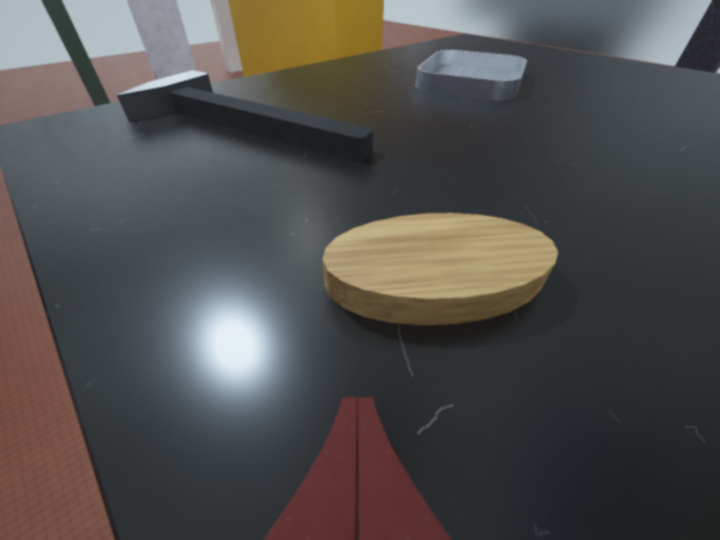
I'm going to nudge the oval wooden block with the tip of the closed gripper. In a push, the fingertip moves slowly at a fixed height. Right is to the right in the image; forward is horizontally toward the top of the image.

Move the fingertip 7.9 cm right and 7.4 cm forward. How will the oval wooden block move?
It slides, and turns counterclockwise by about 20° (seen from above).

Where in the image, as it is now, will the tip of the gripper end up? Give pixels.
[503, 274]
